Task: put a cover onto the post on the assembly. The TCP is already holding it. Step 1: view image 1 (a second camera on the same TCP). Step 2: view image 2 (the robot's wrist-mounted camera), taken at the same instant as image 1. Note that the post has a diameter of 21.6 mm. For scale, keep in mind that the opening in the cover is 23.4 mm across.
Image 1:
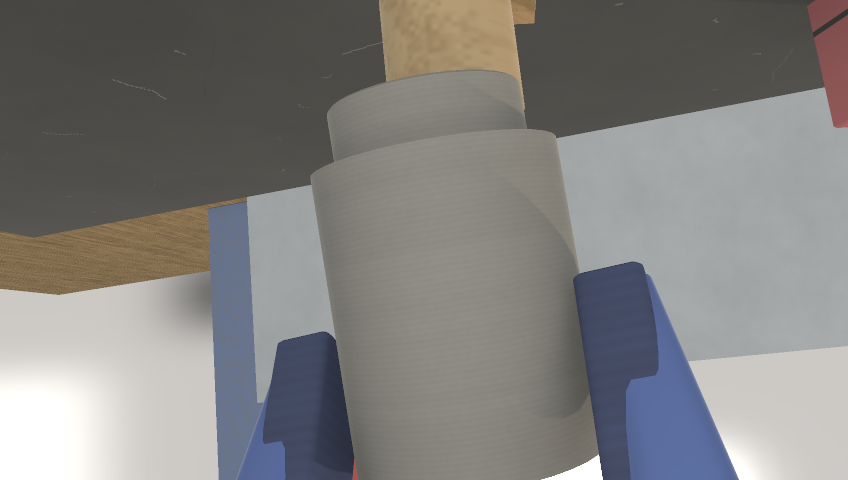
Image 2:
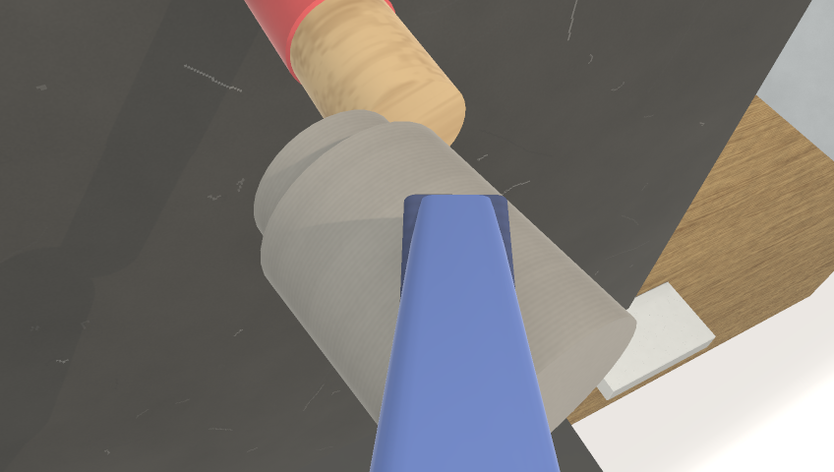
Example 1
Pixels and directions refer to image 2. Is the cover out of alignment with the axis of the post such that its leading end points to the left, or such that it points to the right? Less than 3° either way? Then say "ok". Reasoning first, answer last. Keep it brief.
Leading end at (328, 179)
10 mm back along its center line: (364, 219)
If it were straight, that would be at (355, 224)
The difference has a component of 10.1 px to the right
At about 6.58 px/mm, that's 10.1 / 6.58 = 1.5 mm
Its tail end leans asin(1.5 / 10) = 9° that way, so its leading end points to the left
Final answer: Left
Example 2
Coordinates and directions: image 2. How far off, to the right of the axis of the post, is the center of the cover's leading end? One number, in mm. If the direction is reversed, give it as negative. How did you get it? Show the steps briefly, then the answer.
Leading end at (328, 179), post at (410, 134)
Gap along the axis ≈ 2.9 mm
Pushed straight on, it lands at (320, 167)
Its miss has a component of 92.9 px to the left
Scale that way ≈ 6.08 px/mm
Offset = 92.9 / 6.08 = 15.3 mm
Final answer: -15.3
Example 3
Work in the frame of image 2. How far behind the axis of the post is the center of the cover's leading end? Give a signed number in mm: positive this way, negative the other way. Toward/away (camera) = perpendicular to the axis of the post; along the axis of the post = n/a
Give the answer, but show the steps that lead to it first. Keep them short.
Image 2: leading end at (328, 179), post at (410, 134)
Image 1: leading end at (422, 100), post at (457, 117)
Let g be the gap along the axis, d the offset away from image 2's camera, and s the offset to the right in image 2
s ≈ -15.3 mm
In image 2 it looks -1.9 mm out along the axis: 0.79 g + 0.61 d + 0.05 s = -1.9
In image 1 it looks -4.5 mm across the axis (right is positive): -0.81 d + 0.59 s = -4.5
Solving: g = 2.9 mm, d = -5.6 mm
Final answer: -5.6
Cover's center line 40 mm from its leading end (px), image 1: (470, 388)
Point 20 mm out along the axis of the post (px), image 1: (471, 238)
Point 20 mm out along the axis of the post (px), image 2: (471, 218)
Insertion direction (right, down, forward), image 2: [-0.47, -0.72, 0.51]
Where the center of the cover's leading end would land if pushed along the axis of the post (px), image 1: (420, 81)
